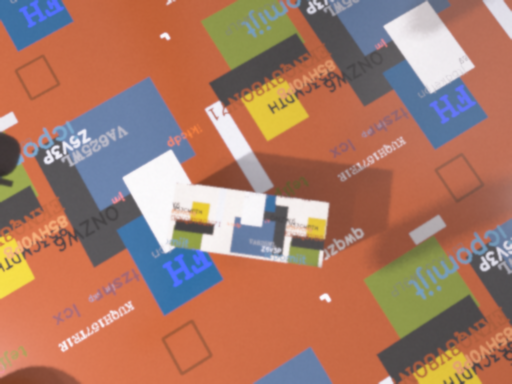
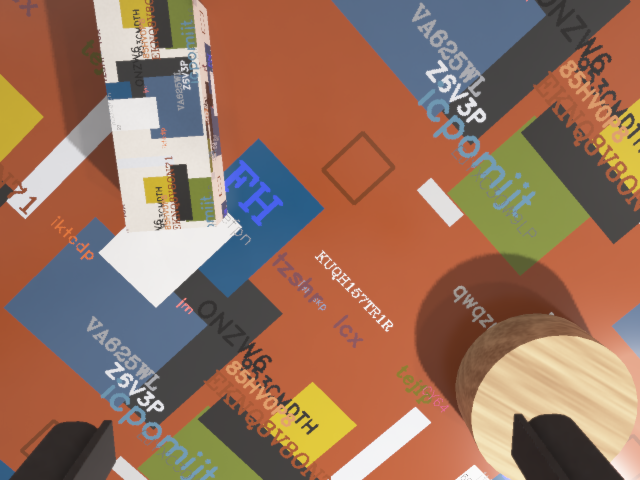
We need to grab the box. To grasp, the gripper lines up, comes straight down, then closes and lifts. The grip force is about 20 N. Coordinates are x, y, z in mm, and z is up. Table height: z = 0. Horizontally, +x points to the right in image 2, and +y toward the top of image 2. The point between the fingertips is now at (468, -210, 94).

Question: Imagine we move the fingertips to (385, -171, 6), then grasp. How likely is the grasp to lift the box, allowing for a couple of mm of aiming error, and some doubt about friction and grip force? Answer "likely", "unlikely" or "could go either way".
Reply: unlikely
